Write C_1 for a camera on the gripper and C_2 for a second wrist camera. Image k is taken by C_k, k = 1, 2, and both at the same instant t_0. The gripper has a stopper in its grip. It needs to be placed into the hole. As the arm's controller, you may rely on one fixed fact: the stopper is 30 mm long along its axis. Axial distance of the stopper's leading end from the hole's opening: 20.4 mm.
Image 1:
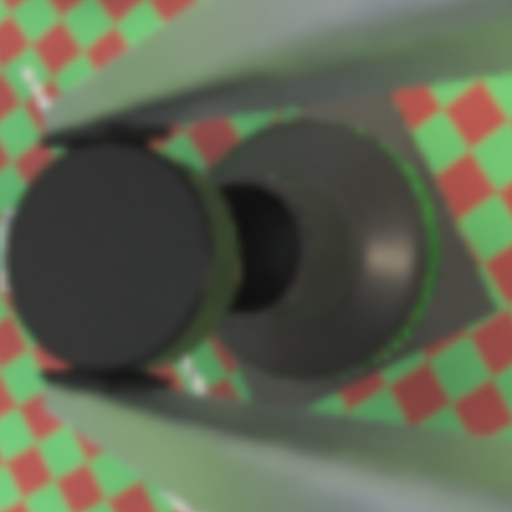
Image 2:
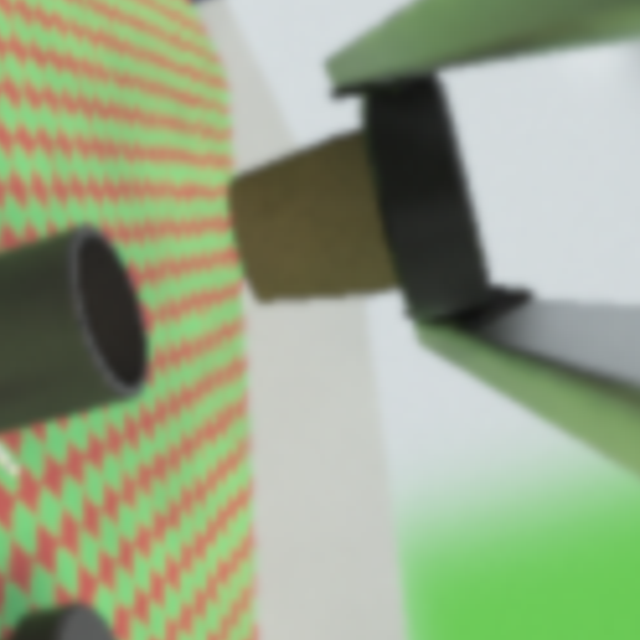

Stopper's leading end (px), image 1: (186, 271)
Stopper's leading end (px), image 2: (247, 240)
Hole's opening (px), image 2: (113, 310)
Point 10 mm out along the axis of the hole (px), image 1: (219, 248)

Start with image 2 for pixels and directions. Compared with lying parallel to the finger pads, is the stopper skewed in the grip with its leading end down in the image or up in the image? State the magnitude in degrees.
5° up
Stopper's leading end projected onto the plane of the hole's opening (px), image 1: (230, 269)
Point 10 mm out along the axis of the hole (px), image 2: (181, 289)
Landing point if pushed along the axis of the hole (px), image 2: (107, 284)
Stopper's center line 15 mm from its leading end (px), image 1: (147, 263)
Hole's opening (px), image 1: (238, 248)
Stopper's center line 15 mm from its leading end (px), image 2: (358, 213)

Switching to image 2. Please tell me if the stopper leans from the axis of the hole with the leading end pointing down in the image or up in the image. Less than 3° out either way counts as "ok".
Up

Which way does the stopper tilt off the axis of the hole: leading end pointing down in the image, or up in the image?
Up

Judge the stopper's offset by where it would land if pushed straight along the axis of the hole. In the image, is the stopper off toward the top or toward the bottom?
Top

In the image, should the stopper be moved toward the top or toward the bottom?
Bottom
